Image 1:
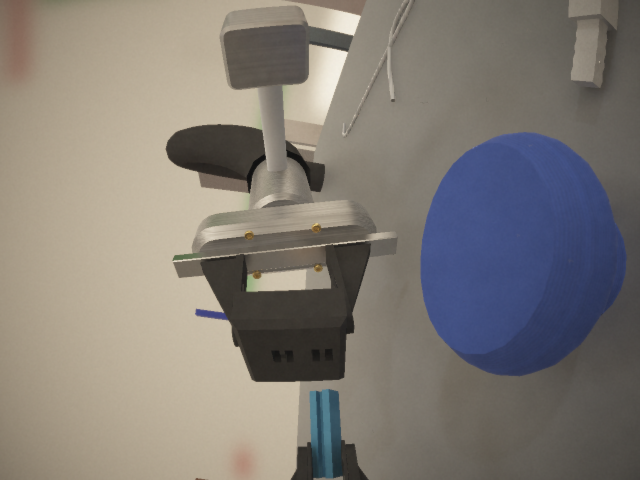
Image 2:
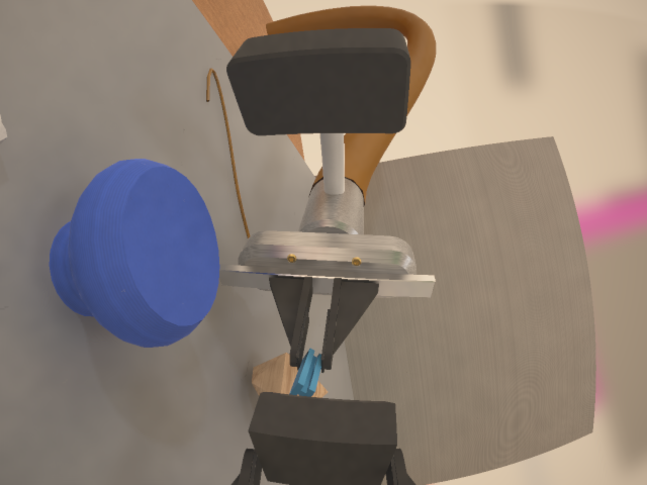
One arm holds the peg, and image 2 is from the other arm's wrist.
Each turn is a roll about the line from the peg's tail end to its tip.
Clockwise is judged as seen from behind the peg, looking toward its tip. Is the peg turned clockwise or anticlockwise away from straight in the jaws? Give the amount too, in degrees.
29° anticlockwise
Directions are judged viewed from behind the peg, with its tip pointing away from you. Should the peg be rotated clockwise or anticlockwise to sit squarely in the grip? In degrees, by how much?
29° clockwise
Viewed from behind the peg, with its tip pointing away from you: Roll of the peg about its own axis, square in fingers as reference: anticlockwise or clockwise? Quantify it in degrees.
29° anticlockwise
